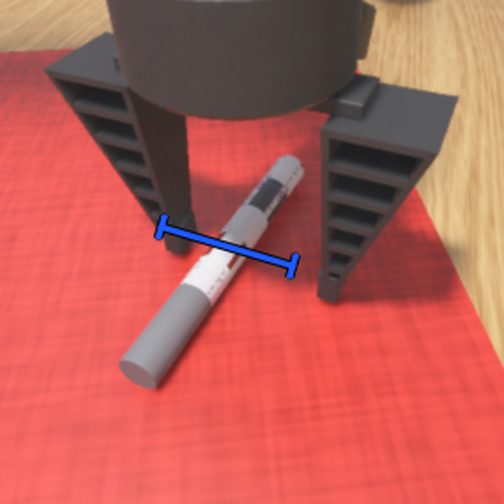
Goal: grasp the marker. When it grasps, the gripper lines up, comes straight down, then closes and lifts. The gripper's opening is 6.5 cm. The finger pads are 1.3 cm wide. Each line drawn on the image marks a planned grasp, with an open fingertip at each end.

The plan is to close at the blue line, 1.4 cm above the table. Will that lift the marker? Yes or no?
No
